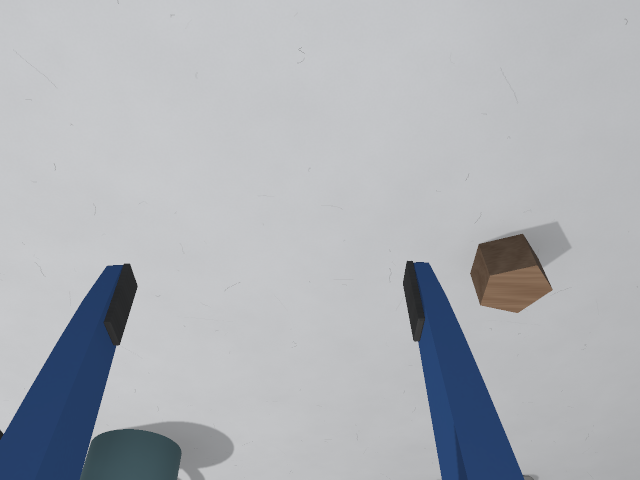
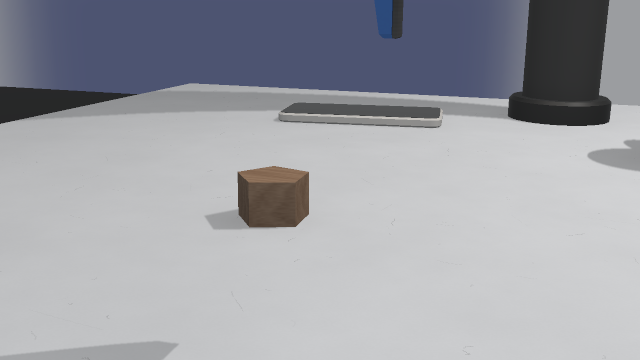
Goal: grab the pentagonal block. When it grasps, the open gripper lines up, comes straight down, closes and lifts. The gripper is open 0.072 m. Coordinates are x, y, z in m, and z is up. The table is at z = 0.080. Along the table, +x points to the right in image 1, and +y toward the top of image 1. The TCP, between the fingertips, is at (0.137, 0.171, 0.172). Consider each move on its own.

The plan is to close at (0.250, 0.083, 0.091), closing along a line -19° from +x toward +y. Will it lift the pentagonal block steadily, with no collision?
Yes

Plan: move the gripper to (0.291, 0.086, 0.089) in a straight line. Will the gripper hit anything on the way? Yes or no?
Yes

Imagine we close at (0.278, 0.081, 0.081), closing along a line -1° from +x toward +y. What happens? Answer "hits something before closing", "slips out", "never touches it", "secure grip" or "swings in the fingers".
hits something before closing

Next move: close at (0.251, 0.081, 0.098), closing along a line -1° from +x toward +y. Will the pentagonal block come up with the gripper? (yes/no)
yes

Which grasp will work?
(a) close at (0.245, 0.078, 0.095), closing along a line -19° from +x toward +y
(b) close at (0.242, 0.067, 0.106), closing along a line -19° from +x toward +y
(a)

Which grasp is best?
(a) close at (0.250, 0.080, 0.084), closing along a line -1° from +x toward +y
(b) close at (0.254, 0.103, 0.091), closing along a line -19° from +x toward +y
(a)

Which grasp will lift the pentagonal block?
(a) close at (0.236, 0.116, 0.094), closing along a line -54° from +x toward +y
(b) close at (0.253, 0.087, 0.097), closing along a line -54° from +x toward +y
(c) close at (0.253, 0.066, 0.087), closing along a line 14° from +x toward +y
(b)

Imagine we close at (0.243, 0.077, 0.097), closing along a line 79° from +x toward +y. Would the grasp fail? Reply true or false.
false
